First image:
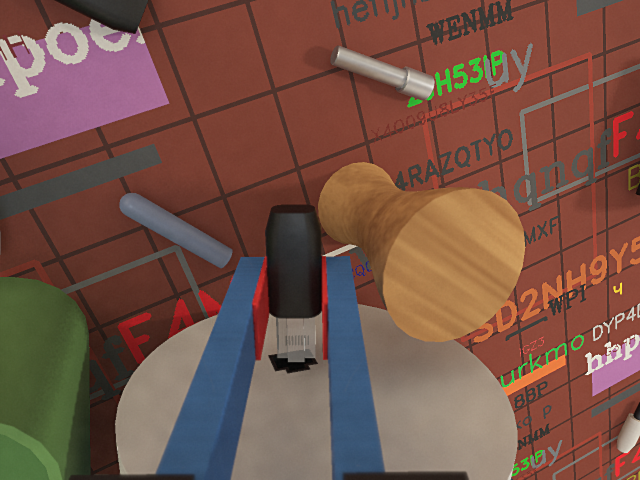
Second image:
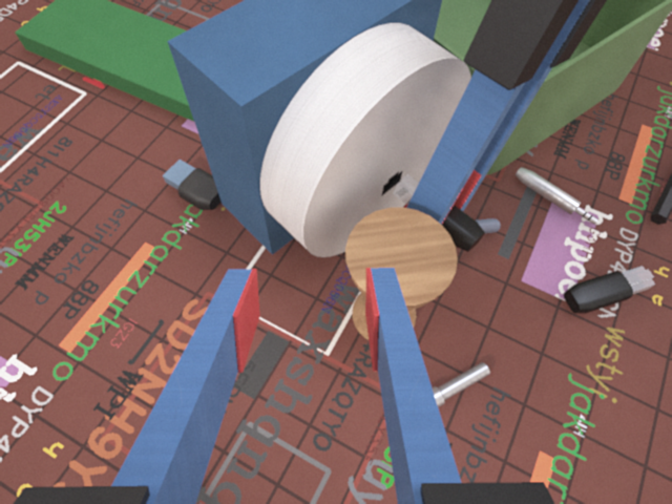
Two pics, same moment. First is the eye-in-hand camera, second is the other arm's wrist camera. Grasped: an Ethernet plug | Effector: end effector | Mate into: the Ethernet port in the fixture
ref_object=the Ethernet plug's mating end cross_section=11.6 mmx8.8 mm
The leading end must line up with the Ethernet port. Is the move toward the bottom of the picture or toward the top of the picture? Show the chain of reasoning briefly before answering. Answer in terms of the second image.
Leading end at (401,184), Ethernet port at (392,183)
Gap along the axis ≈ 5.5 mm
Pushed straight in, it lands at (393,178)
Its miss has a component of 4.9 px toward the top of the picture
Scale that way ≈ 2.0 px/mm
Offset = 4.9 / 2.0 = 2.4 mm
So: down
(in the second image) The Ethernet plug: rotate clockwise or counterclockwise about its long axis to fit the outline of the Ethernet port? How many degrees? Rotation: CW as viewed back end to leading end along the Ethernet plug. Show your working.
Across its leading end, its midline runs from (398,191) to (404,177)
Matched to the Ethernet port, that would run from (400,189) to (402,179)
So it's rolled about 19° clockwise
So: counterclockwise, 19°
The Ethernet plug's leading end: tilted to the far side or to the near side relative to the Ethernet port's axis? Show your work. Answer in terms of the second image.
If it were straight, the Ethernet plug would be seen about 71° from end-on
It's seen about 73° from end-on
Its back end leans 73 - 71 = 2° to the far side, so its leading end points to the near side
So: near side
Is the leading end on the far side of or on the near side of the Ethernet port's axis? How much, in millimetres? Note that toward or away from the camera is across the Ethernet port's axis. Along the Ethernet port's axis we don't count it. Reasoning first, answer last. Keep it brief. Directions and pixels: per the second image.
The second image: leading end at (401,184), Ethernet port at (392,183)
The first image: leading end at (296,352), Ethernet port at (292,359)
Let g be the gap along the axis, d the offset away from the second image's camera, and s the offset downward in the second image
s ≈ -2.4 mm
In the second image it looks 3.9 mm out along the axis: 0.94 g + 0.34 d = 3.9
In the first image it looks 1.3 mm across the axis (right is positive): -0.76 d + 0.65 s = 1.3
Solving: g = 5.5 mm, d = -3.8 mm
So: near side, 3.8 mm
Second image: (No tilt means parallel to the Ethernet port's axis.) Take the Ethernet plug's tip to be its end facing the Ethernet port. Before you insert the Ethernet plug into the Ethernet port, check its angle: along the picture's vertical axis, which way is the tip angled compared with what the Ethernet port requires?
Down
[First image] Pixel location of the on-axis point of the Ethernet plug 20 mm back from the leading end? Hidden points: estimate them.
(295,295)
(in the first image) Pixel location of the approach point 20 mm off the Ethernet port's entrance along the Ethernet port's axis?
(293,304)
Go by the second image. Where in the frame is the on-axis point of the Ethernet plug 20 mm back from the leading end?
(432,208)
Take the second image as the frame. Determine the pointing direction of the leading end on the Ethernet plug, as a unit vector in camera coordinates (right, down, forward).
[-0.72, -0.62, 0.31]
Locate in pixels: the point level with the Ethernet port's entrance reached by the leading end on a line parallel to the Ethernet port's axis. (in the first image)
(296,367)
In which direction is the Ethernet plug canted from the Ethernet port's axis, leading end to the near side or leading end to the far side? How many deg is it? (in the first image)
0°
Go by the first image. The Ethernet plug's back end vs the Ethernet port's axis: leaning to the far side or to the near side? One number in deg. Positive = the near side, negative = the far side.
0
